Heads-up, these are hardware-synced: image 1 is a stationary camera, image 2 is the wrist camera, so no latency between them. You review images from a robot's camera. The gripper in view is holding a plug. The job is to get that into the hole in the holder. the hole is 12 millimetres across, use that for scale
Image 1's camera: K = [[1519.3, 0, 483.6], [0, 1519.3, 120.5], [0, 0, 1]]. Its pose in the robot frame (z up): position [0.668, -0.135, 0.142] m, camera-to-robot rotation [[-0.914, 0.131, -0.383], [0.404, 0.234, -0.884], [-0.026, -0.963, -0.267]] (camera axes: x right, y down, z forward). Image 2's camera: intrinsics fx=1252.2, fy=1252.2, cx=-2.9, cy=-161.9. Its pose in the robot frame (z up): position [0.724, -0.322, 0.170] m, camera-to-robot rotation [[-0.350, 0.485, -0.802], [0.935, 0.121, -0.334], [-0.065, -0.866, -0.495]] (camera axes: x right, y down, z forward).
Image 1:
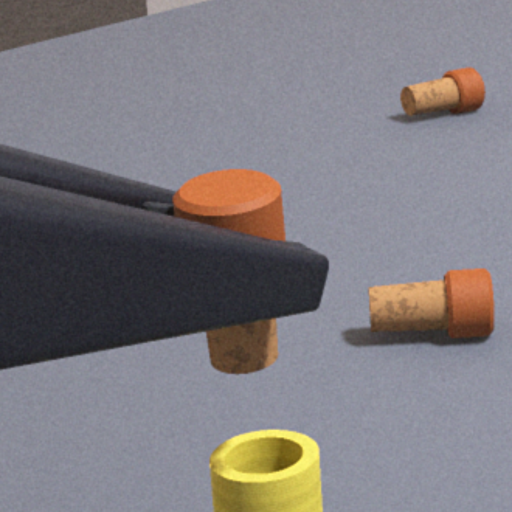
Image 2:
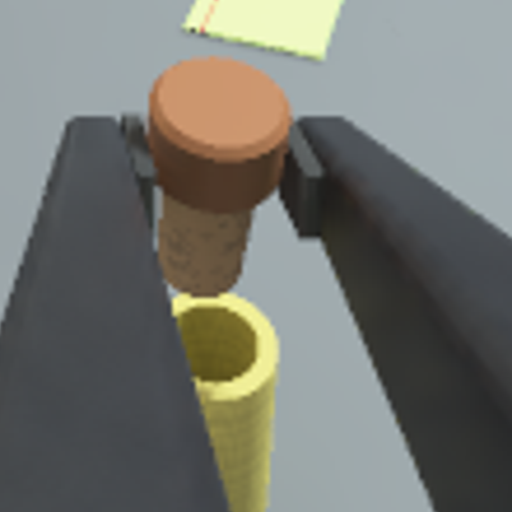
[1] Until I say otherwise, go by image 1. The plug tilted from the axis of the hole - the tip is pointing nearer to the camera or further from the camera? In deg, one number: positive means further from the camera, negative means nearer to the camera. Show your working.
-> Tip at (244, 357)
20 mm back along its center line: (231, 237)
If it were straight, that would be at (235, 232)
The difference has a component of 4.0 px nearer to the camera
At about 2.24 px/mm, that's 4.0 / 2.24 = 1.8 mm
Its top leans asin(1.8 / 20) = 5° that way, so its tip points further from the camera
=> 5

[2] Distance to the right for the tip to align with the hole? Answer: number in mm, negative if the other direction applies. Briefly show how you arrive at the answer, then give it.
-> Tip at (244, 357), hole at (264, 455)
Gap along the axis ≈ 16.0 mm
Pushed straight in, it lands at (251, 453)
Its miss has a component of 12.7 px to the left
Scale that way ≈ 6.59 px/mm
Offset = 12.7 / 6.59 = 1.9 mm
=> 1.9

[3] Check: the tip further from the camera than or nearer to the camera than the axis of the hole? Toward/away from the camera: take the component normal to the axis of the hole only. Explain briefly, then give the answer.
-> Image 1: tip at (244, 357), hole at (264, 455)
Image 2: tip at (199, 262), hole at (212, 342)
Let g be the gap along the axis, d the offset away from image 1's camera, and s the offset to the right in image 1
s ≈ -1.9 mm
In image 1 it looks 14.8 mm out along the axis: 0.89 g + 0.46 d = 14.8
In image 2 it looks -1.8 mm across the axis (right is positive): -0.91 d + 0.41 s = -1.8
Solving: g = 16.0 mm, d = 1.1 mm
=> further

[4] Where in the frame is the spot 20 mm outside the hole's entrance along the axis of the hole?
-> (255, 334)

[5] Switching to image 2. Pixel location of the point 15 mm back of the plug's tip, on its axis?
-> (210, 179)

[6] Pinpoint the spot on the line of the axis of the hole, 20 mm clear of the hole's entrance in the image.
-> (215, 233)

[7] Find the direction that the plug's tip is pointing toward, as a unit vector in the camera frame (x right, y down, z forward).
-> [0.01, 0.83, 0.56]

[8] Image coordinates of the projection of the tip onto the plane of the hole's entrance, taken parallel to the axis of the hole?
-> (197, 349)

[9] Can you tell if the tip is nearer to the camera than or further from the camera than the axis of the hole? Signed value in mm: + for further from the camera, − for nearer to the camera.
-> -1.3

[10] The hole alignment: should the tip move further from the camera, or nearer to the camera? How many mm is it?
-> 1.3 mm further
